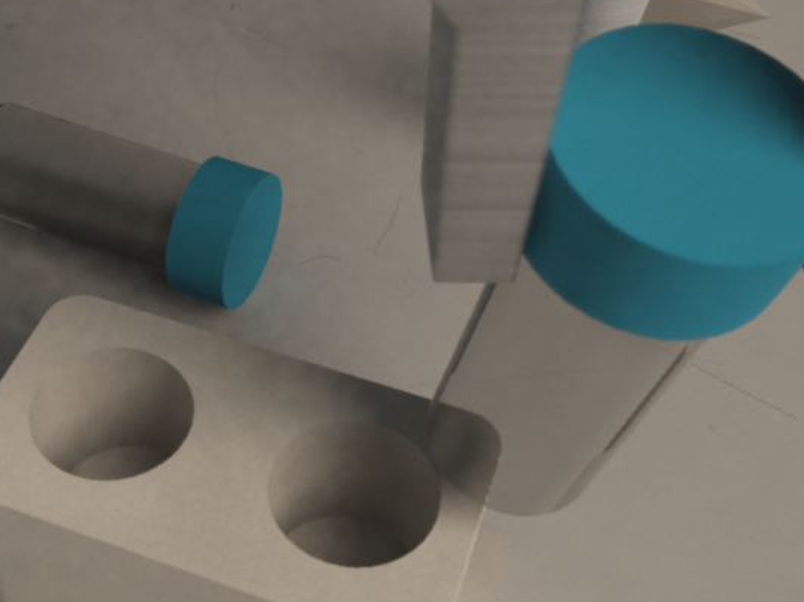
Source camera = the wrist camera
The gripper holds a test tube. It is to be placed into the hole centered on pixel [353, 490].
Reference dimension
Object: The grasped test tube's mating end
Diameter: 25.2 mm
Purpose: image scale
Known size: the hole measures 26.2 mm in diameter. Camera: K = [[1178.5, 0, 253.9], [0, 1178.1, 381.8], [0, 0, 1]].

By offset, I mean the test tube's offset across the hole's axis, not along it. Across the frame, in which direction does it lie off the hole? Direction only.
right
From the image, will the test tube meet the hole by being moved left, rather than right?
Yes
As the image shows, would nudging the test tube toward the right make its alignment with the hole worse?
Yes
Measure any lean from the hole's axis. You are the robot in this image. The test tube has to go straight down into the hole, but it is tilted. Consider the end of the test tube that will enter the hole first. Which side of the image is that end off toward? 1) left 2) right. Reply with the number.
1
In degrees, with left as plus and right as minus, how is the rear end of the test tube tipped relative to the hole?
-7°
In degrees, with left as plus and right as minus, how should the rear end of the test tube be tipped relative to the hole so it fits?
+7°
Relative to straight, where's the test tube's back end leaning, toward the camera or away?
It's leaning toward the camera.
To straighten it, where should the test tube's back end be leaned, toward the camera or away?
It should be leaned away from the camera.
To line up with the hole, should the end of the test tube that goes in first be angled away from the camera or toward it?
toward
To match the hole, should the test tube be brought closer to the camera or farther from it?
Closer
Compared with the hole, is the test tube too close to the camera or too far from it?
Too far
